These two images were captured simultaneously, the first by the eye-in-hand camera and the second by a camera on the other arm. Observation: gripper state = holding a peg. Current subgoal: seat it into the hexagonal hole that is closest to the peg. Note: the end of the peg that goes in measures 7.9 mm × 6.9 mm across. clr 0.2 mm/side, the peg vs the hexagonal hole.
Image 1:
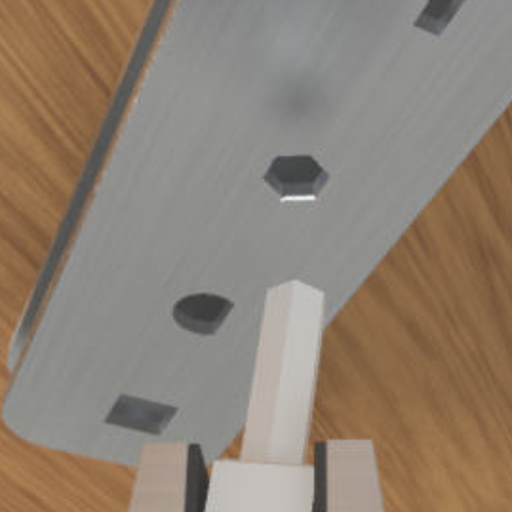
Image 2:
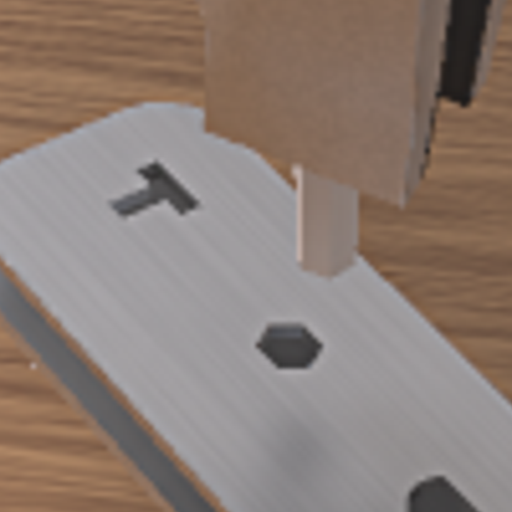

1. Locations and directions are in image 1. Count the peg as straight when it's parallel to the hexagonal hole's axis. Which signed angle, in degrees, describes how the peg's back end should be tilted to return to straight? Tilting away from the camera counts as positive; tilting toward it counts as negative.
+4°
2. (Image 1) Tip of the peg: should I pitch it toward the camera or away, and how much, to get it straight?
Toward, 4°
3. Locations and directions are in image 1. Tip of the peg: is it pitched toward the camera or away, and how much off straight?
Away, 4°
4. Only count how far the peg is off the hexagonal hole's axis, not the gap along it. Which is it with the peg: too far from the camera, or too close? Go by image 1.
Too far from the camera, 2.9 mm.
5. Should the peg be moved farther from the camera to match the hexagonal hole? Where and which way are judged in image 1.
No
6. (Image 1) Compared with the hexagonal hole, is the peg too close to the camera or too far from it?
Too far
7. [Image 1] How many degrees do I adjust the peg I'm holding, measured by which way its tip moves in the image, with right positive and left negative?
-6°
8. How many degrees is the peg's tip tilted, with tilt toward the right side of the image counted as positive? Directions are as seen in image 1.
6°
